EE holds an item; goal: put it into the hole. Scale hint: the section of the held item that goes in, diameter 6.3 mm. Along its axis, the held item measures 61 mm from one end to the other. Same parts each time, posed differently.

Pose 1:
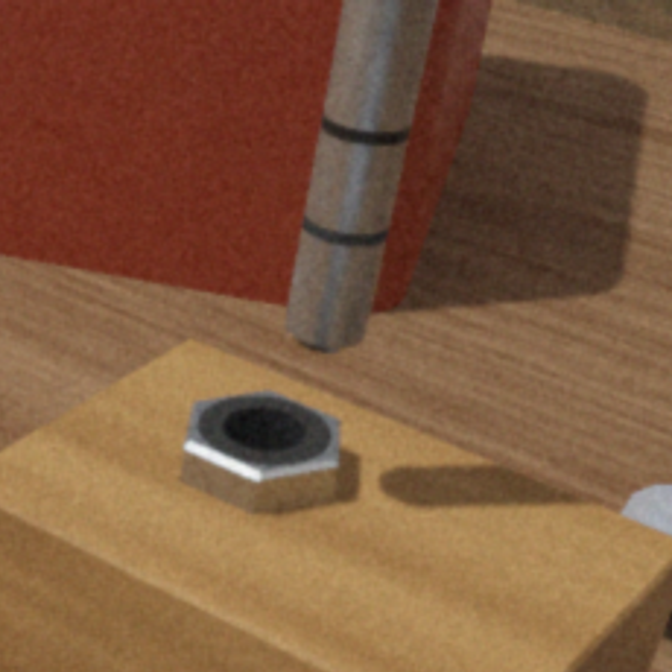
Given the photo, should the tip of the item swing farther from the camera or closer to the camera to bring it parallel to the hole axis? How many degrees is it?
3° farther

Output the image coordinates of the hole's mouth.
(264, 429)

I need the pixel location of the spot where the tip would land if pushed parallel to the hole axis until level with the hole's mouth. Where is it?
(304, 447)

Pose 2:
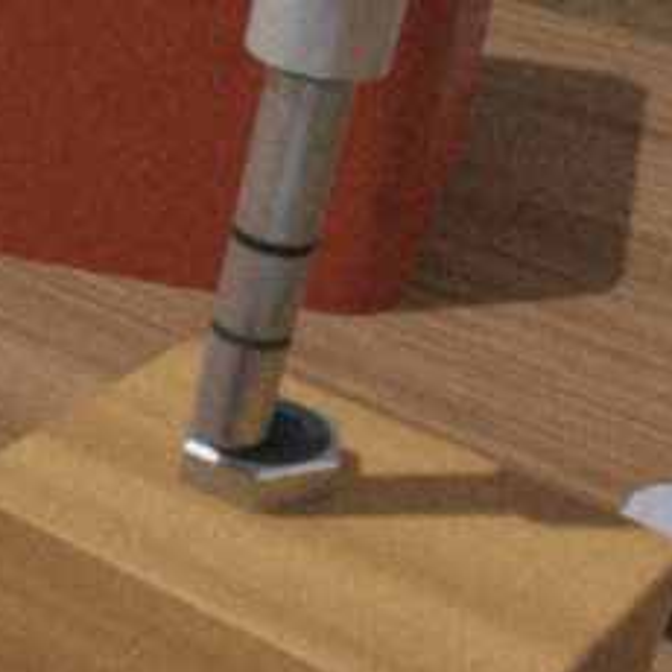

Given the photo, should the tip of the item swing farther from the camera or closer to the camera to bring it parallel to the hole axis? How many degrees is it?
3° farther

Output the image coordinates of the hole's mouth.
(264, 429)

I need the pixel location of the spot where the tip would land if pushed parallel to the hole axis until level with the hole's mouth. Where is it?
(223, 457)

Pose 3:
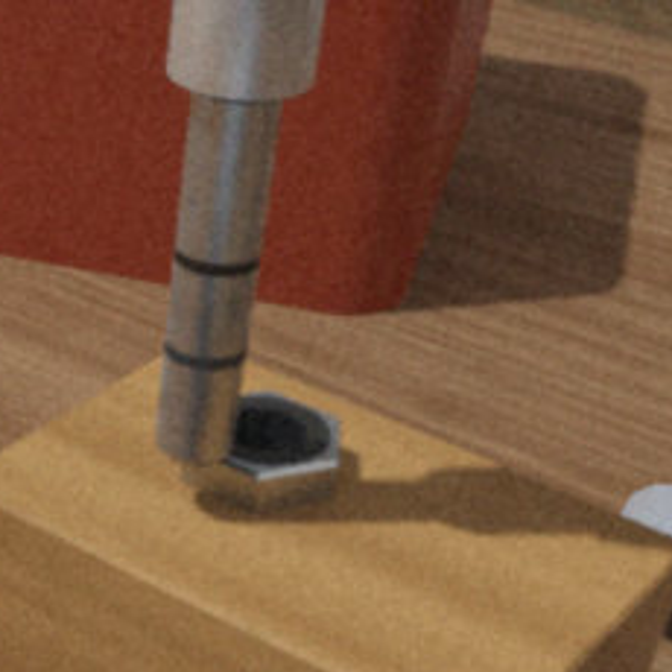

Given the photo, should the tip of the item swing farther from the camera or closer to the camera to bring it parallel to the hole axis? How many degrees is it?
2° farther

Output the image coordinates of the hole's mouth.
(264, 429)

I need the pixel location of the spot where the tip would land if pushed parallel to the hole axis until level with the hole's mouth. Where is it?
(191, 462)

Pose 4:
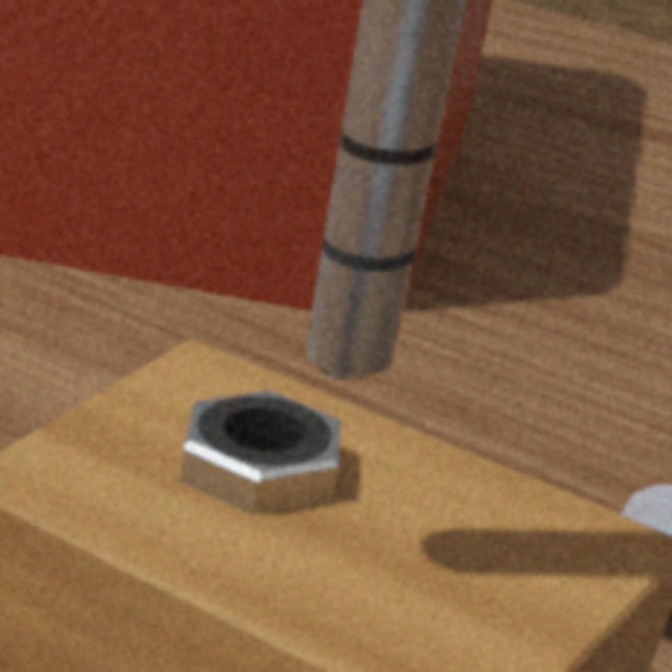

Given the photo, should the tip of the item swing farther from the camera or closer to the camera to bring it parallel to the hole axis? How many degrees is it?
0°

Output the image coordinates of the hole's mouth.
(264, 429)

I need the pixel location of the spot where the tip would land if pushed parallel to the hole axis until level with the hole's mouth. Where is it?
(321, 509)

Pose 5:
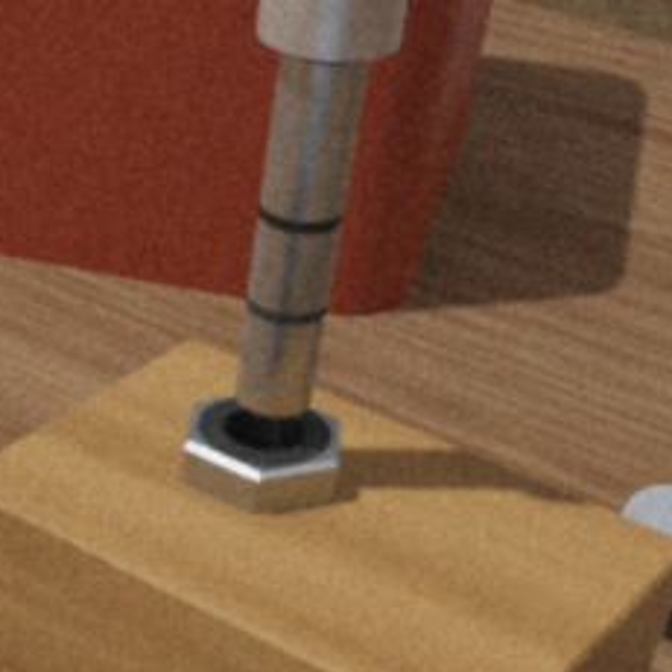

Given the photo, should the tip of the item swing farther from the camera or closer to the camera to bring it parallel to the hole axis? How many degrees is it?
0°

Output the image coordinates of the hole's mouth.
(264, 429)

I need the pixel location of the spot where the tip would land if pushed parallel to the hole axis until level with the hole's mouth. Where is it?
(267, 429)

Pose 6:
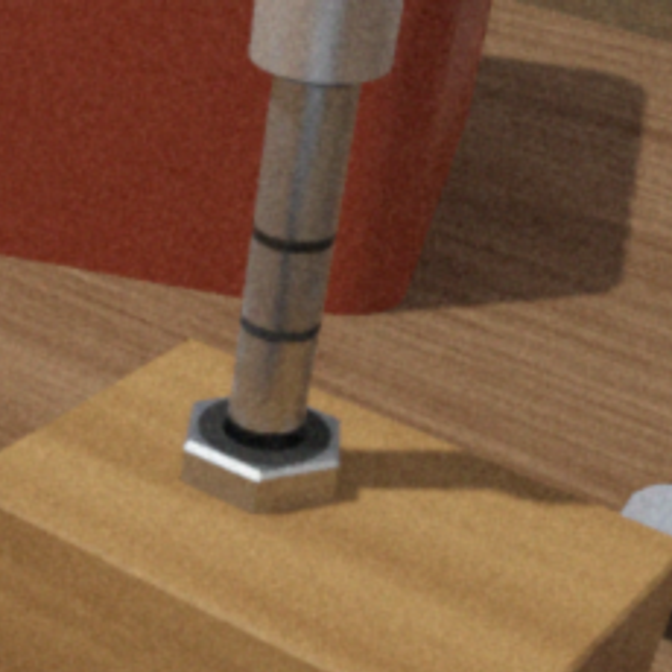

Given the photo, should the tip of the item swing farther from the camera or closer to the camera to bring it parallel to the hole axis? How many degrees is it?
0°

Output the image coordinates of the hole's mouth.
(264, 429)

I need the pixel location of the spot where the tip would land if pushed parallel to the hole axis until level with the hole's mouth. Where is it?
(264, 429)

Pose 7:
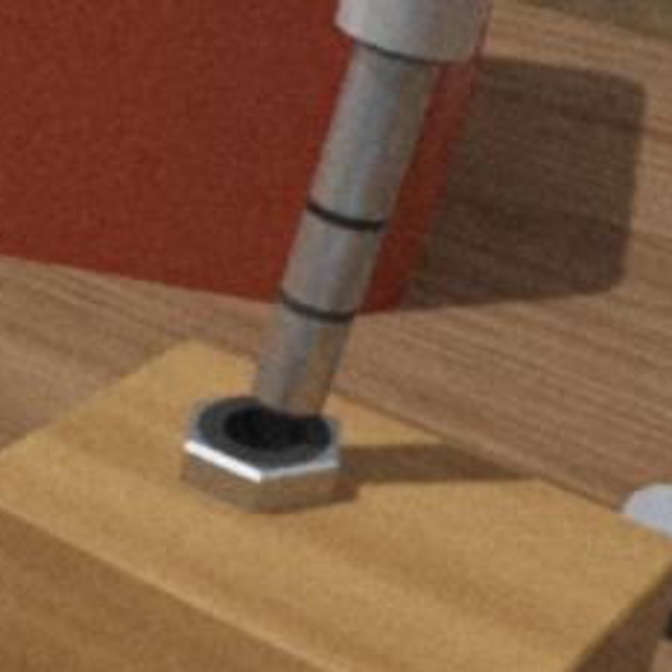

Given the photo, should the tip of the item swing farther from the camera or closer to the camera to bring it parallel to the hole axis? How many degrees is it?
5° farther

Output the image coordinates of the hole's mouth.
(264, 429)

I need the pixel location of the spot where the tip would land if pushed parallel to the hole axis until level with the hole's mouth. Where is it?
(281, 427)

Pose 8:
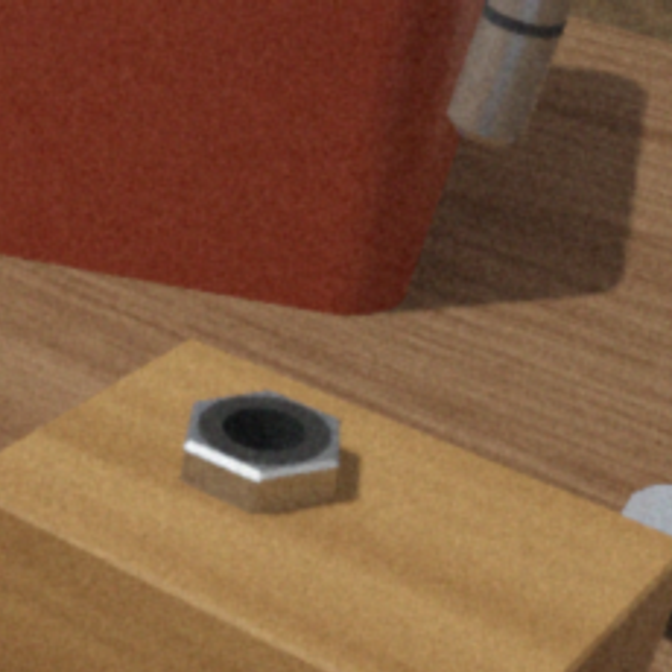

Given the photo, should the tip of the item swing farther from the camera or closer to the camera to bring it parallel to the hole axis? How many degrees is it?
1° closer

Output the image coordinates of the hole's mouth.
(264, 429)

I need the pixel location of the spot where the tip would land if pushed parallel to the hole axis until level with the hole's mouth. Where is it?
(430, 368)
